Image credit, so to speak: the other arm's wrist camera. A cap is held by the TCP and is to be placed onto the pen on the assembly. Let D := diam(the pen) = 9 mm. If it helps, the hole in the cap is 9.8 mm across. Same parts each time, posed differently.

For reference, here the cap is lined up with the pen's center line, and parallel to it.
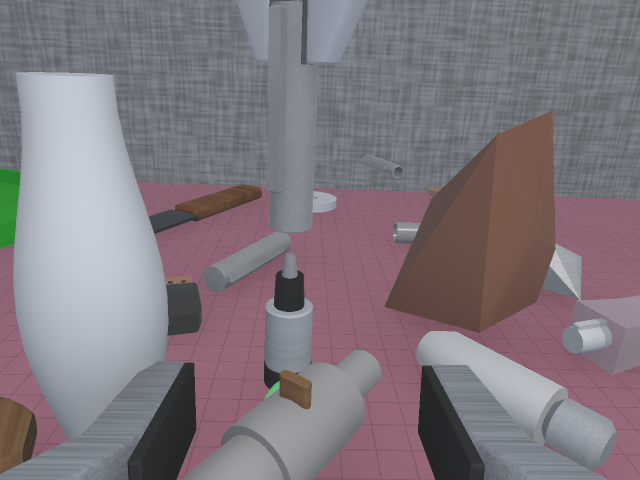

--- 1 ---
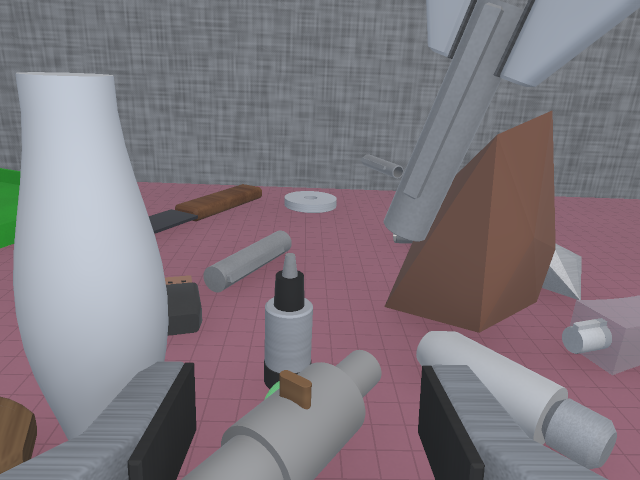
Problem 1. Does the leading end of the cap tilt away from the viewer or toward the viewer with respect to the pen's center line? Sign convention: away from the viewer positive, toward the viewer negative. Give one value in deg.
6

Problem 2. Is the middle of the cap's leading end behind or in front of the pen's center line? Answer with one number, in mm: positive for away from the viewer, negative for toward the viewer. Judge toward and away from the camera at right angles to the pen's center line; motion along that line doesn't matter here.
-5

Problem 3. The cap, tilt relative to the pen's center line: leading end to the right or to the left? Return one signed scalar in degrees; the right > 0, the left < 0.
-16
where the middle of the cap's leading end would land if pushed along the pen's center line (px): (399, 268)

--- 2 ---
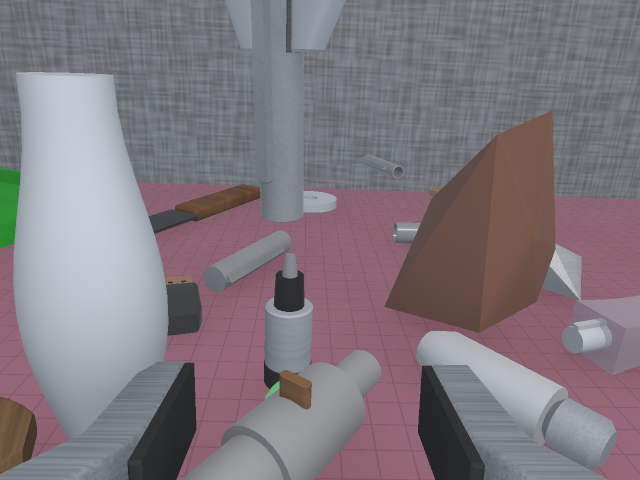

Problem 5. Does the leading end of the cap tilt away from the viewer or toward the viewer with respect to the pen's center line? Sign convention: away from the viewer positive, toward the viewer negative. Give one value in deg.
2

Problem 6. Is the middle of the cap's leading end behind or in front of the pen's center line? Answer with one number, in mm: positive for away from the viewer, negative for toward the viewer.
2

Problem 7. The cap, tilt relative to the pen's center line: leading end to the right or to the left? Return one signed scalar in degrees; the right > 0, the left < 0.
2
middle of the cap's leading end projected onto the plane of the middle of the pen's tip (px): (281, 252)

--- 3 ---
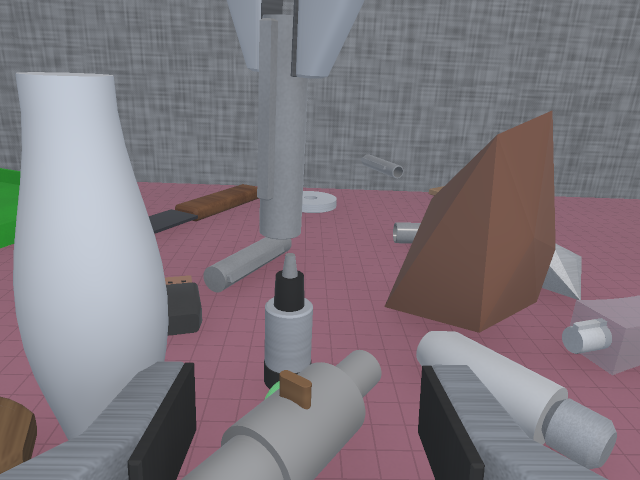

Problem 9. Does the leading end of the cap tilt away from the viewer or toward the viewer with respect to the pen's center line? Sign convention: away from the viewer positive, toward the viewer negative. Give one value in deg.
0

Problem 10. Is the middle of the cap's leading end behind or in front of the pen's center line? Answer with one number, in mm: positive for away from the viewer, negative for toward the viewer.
2

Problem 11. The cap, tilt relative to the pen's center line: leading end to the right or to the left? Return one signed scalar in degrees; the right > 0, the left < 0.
-1
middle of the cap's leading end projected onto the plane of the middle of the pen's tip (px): (279, 251)

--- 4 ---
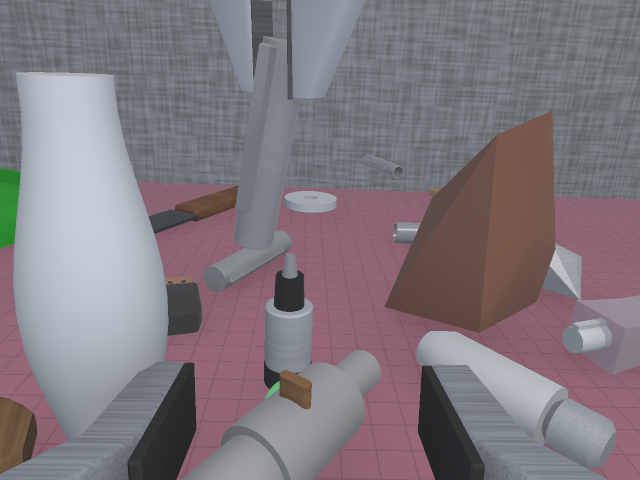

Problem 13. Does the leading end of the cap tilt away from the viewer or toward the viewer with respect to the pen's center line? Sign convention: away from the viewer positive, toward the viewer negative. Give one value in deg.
6

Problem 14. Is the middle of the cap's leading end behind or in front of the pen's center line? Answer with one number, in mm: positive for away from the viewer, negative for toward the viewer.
8

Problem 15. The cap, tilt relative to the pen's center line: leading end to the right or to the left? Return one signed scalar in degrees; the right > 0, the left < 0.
-9
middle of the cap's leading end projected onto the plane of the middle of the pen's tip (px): (253, 244)

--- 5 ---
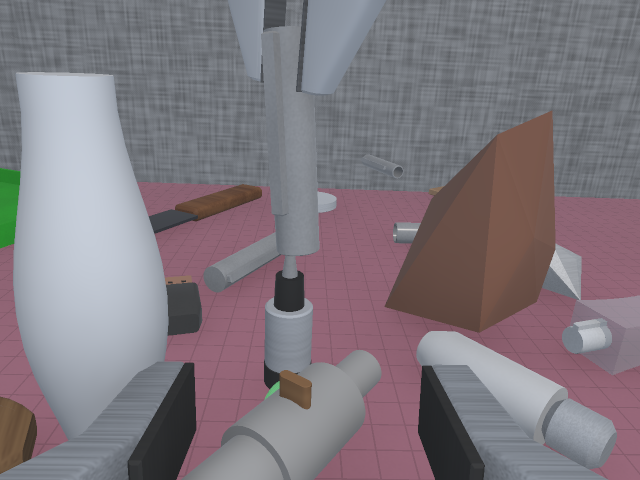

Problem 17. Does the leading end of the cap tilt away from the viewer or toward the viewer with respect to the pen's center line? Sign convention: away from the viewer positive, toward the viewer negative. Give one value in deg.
-5

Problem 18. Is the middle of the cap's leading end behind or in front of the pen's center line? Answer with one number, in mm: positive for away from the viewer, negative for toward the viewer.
-4

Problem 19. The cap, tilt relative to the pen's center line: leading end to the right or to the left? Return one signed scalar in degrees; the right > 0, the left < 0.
4
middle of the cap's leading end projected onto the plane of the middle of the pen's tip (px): (297, 260)
